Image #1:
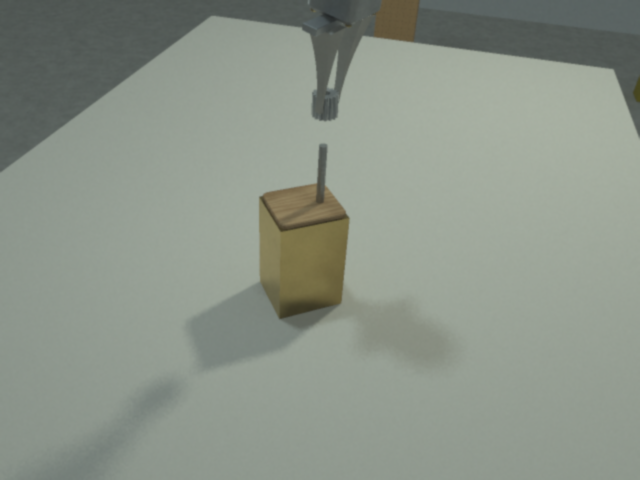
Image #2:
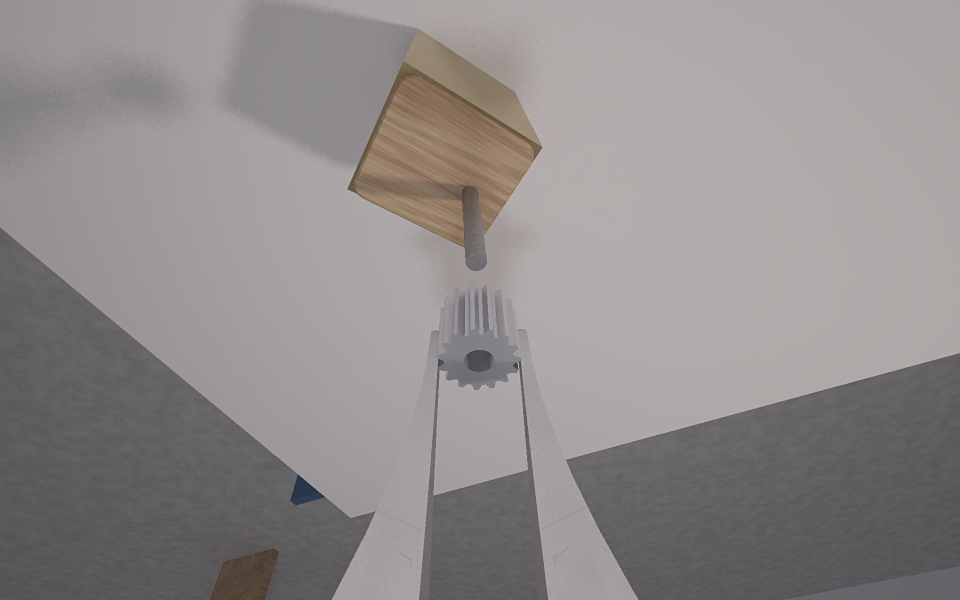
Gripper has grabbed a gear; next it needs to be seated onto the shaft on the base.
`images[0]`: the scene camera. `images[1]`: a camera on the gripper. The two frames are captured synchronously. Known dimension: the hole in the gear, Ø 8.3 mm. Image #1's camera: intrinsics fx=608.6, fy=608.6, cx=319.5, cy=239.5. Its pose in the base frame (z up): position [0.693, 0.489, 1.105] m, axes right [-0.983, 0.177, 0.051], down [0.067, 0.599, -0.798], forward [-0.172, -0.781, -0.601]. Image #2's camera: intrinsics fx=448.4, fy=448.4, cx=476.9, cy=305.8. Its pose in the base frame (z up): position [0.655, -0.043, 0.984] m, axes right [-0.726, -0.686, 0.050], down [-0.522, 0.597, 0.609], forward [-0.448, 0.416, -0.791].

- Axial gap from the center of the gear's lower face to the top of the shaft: 29 mm
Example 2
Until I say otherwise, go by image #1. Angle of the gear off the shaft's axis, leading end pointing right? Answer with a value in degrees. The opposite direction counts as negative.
1
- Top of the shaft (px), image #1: [323, 145]
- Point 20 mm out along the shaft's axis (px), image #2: [479, 294]
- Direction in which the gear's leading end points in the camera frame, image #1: [-0.03, 0.78, 0.62]
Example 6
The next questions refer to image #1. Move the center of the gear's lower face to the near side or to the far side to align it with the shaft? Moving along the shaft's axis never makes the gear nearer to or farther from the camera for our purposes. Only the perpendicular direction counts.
Far side
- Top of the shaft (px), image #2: [476, 261]
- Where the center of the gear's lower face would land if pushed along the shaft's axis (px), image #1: [322, 145]
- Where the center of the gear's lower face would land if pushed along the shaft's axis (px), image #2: [473, 262]
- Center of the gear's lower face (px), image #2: [477, 313]
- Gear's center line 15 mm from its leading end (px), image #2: [478, 346]
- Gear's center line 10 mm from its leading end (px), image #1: [325, 104]
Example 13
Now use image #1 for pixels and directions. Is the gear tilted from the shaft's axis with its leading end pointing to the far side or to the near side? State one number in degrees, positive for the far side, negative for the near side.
2
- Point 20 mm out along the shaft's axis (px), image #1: [324, 124]
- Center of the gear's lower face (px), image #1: [324, 115]
